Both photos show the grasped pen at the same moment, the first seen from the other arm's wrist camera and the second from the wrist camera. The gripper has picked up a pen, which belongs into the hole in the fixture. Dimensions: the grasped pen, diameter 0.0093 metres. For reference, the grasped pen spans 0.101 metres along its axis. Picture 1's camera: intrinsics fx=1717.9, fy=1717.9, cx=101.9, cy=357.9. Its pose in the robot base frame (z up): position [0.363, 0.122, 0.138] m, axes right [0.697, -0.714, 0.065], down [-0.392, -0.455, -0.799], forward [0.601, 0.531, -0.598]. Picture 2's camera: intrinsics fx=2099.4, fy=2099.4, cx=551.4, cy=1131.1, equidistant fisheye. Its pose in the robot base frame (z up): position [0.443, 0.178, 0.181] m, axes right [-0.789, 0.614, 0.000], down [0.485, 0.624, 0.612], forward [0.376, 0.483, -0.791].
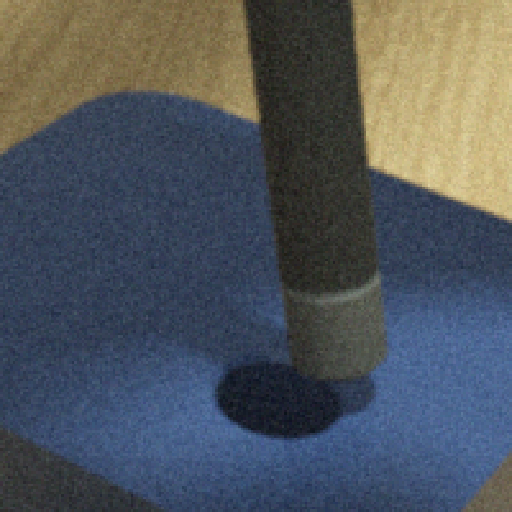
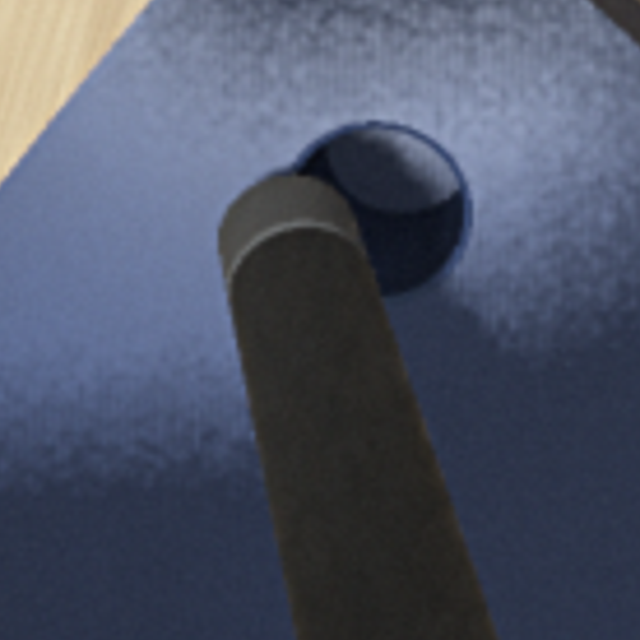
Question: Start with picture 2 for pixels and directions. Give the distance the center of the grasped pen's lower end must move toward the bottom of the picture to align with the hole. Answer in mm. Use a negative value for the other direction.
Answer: 0
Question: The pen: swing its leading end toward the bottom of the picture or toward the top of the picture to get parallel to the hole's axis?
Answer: Down
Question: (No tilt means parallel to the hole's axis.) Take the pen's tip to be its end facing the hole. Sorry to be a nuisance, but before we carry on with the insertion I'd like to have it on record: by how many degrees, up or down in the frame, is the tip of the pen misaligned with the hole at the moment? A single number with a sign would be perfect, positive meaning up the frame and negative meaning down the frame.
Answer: +10°
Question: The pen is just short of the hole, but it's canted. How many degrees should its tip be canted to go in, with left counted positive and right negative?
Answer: -12°
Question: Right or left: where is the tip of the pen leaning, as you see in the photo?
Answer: left
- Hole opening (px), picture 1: (278, 394)
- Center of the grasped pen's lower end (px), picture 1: (339, 364)
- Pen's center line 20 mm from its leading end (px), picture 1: (317, 172)
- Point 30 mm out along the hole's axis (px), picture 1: (322, 120)
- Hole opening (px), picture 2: (374, 215)
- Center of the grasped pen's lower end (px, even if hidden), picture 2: (285, 232)
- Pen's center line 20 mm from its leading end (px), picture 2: (320, 361)
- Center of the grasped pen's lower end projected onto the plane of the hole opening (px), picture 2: (291, 221)
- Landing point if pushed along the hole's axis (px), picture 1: (334, 390)
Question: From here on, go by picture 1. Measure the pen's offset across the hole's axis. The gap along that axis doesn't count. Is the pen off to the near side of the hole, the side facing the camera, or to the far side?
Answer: far
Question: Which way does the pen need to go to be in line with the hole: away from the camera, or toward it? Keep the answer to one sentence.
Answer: It needs to go toward the camera.
